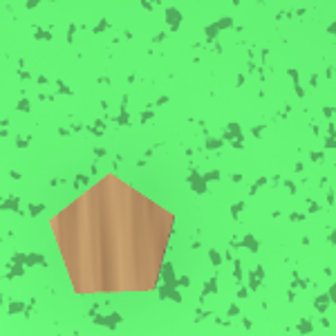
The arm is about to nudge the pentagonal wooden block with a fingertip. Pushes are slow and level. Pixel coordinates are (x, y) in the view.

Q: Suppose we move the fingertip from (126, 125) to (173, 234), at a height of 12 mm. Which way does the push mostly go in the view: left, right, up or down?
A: down

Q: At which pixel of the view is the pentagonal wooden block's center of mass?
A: (114, 239)

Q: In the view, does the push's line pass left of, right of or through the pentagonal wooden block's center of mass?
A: Right of it

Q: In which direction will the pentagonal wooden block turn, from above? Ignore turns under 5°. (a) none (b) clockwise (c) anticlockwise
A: b
